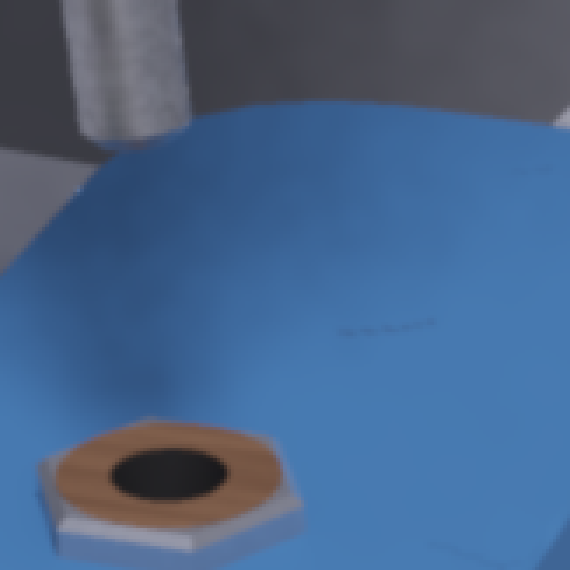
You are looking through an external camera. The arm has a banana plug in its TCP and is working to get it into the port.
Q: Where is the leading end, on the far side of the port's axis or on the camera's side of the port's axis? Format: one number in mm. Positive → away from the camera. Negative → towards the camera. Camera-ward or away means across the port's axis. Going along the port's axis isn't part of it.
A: -0.1
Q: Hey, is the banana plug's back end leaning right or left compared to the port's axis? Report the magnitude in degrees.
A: left, 5°
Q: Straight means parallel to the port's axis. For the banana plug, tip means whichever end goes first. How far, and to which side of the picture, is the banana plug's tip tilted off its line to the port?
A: 5° to the right
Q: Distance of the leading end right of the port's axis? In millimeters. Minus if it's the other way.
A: -0.5
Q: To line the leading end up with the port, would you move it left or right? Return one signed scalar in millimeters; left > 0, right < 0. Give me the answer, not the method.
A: -0.5
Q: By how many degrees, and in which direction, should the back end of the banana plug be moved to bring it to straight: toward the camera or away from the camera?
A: 9°, toward the camera
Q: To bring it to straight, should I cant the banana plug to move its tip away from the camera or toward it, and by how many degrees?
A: Tip away from the camera, 9°
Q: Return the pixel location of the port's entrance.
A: (169,475)
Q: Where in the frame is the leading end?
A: (138,140)
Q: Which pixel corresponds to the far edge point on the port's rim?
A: (167,448)
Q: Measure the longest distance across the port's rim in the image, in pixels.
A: 119 px
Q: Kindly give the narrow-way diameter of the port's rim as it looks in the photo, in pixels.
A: 55 px
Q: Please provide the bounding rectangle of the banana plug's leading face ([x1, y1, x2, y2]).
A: [99, 129, 177, 151]
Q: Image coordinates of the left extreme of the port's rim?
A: (109,477)
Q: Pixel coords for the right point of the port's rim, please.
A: (228,473)
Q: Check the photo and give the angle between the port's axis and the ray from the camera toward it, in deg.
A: 63°
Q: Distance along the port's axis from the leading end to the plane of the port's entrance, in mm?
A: 13.4 mm
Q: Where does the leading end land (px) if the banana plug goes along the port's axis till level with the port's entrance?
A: (154,477)
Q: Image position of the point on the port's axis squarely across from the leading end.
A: (153,138)
